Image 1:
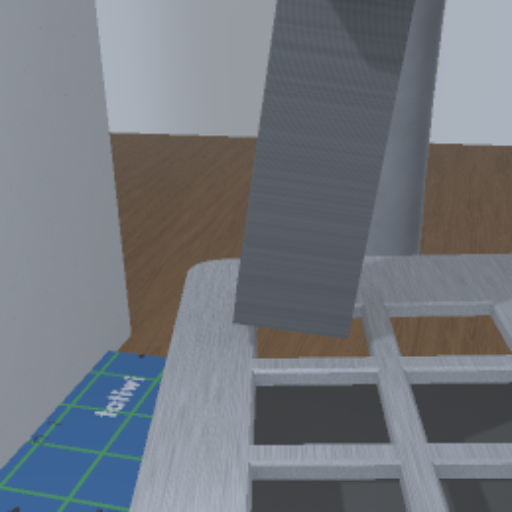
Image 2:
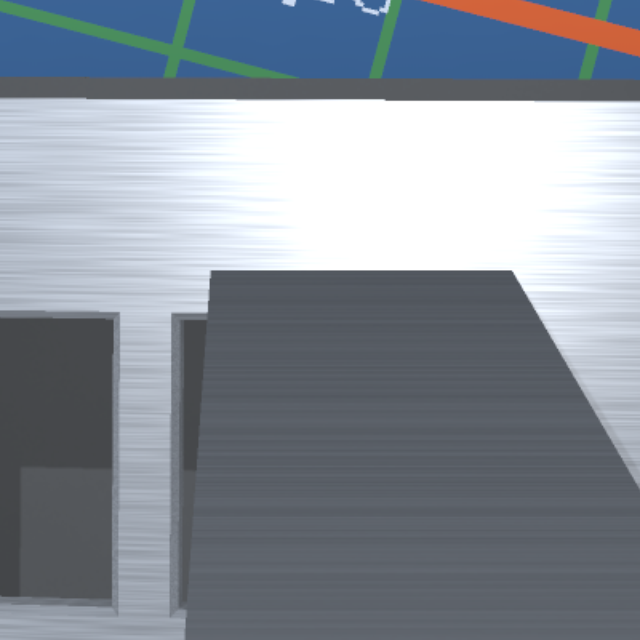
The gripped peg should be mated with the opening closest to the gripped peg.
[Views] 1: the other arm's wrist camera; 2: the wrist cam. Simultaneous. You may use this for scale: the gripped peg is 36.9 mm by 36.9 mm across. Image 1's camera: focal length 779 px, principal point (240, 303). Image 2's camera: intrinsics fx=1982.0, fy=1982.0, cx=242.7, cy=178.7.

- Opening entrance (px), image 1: (311, 328)
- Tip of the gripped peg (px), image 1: (288, 310)
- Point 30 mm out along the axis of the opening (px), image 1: (312, 245)
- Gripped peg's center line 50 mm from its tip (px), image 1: (313, 164)
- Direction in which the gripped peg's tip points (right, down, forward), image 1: [-0.13, 0.93, 0.35]
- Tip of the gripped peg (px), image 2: (359, 414)
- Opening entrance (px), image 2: (323, 469)
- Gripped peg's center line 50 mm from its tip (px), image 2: (388, 566)
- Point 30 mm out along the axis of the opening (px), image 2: (311, 512)
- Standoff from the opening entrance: 4.8 mm
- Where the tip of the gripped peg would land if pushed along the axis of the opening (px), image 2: (360, 409)
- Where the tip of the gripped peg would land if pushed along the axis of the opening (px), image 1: (288, 323)

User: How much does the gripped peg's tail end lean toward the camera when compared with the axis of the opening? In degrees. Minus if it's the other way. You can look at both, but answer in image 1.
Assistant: -5

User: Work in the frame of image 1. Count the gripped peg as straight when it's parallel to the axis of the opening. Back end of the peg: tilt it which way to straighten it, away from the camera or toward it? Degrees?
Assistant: Toward the camera, 5°

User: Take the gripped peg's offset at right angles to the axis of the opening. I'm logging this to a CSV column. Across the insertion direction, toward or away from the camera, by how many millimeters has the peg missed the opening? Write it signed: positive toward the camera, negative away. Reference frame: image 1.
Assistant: -4.4

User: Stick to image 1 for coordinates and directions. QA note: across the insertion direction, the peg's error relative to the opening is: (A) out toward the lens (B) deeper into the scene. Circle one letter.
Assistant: B

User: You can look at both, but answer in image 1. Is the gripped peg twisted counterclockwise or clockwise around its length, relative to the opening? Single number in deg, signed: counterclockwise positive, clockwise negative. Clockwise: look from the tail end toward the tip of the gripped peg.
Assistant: 0

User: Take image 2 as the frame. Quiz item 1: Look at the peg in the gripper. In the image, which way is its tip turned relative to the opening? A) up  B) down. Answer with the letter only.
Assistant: A

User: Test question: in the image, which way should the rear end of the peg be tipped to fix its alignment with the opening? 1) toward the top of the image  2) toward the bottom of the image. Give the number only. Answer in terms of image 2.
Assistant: 1
